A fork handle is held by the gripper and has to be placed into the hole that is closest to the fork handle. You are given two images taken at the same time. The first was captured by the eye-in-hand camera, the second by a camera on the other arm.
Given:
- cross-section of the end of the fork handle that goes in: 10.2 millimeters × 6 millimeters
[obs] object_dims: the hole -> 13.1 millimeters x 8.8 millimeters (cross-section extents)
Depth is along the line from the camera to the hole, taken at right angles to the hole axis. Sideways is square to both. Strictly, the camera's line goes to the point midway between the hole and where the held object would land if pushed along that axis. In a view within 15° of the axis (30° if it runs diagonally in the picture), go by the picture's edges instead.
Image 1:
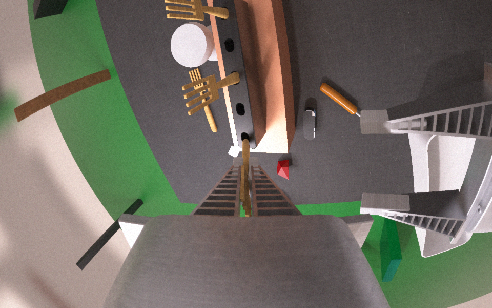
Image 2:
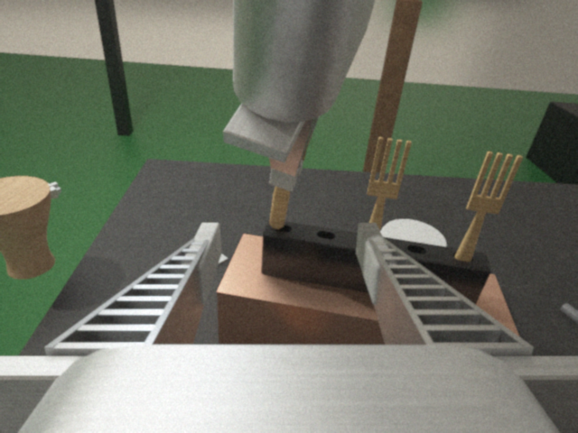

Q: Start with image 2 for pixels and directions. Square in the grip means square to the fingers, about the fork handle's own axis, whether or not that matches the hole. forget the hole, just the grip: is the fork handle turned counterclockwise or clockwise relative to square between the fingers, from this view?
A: counterclockwise
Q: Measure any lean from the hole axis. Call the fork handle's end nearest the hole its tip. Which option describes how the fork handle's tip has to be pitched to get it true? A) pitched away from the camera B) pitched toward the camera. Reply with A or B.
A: B
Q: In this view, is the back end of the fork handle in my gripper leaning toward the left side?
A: No
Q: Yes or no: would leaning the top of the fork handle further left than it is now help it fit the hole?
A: yes
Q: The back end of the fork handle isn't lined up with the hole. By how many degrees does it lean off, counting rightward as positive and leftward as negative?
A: +3°
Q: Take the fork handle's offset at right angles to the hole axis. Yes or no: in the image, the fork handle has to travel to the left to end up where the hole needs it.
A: No
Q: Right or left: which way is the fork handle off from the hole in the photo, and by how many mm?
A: Left, 4 mm
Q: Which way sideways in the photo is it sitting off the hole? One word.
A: left
